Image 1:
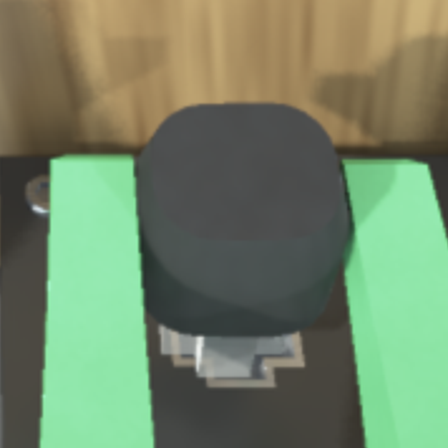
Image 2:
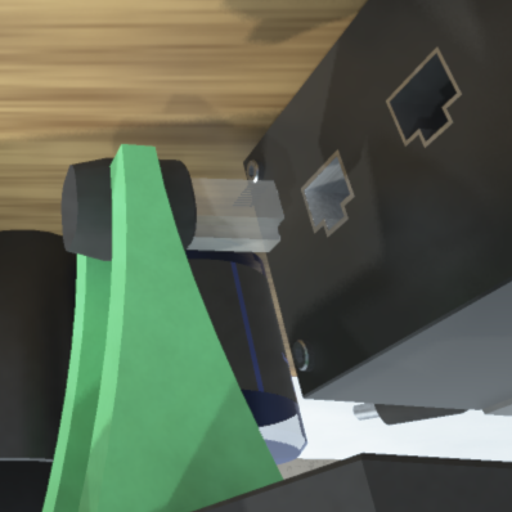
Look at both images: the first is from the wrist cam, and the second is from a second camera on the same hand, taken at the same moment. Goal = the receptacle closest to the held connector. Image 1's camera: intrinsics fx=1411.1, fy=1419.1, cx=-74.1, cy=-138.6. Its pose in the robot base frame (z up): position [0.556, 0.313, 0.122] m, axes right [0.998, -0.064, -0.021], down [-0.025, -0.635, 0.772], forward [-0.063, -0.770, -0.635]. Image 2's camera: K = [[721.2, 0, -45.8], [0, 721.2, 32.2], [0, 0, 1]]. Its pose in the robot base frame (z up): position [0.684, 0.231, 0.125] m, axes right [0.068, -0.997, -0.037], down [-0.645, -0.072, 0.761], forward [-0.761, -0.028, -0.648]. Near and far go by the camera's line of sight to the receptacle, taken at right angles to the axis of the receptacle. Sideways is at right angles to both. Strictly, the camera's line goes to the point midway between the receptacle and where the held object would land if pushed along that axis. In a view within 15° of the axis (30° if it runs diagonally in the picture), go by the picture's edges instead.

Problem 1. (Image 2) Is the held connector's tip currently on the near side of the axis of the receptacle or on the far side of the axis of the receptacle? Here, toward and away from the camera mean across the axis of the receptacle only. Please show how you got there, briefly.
Image 2: tip at (267, 215), receptacle at (326, 192)
Image 1: tip at (218, 322), receptacle at (233, 325)
Let g be the gap along the axis, d the offset away from image 2's camera, and s the offset downward in image 2
s ≈ 4.5 mm
In image 2 it looks 8.8 mm out along the axis: 0.87 g + 0.5 d - 0.01 s = 8.8
In image 1 it looks -1.6 mm across the axis (right is positive): -0.99 d - 0.1 s = -1.6
Solving: g = 9.5 mm, d = 1.2 mm
Answer: far side
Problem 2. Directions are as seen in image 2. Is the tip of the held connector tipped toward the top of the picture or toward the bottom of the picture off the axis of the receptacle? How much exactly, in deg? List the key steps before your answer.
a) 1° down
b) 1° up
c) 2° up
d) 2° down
Tip at (267, 215)
30 mm back along its center line: (90, 208)
If it were straight, that would be at (91, 201)
The difference has a component of 7.1 px toward the bottom of the picture
At about 6.13 px/mm, that's 7.1 / 6.13 = 1.2 mm
Its tail end leans asin(1.2 / 30) = 2° that way, so its tip points toward the top of the picture
Answer: c
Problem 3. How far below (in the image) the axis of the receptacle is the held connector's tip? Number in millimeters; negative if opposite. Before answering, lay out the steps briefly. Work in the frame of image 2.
Tip at (267, 215), receptacle at (326, 192)
Gap along the axis ≈ 9.6 mm
Pushed straight in, it lands at (323, 219)
Its miss has a component of 27.3 px toward the bottom of the picture
Scale that way ≈ 6.07 px/mm
Offset = 27.3 / 6.07 = 4.5 mm
Answer: +4.5
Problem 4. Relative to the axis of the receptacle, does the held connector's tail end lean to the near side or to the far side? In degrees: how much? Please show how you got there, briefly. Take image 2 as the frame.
If it were straight, the held connector would be seen about 64° from end-on
It's seen about 66° from end-on
Its tail end leans 66 - 64 = 2° to the far side, so its tip points to the near side
Answer: 2° to the far side
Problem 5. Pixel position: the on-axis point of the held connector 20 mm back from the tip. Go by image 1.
(232, 238)
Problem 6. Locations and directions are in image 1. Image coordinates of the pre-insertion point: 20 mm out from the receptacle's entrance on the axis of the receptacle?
(259, 245)
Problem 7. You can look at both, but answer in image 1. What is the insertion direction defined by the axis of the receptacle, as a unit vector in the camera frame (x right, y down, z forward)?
[0.05, 0.64, 0.77]
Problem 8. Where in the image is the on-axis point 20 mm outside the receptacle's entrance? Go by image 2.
(209, 183)
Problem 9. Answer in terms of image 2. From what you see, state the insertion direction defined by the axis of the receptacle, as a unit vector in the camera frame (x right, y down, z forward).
[1.00, 0.08, 0.04]
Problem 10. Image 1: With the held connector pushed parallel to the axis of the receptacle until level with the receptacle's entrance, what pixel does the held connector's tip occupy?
(207, 357)
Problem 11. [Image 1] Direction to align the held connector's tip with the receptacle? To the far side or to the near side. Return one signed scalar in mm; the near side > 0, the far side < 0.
-4.3
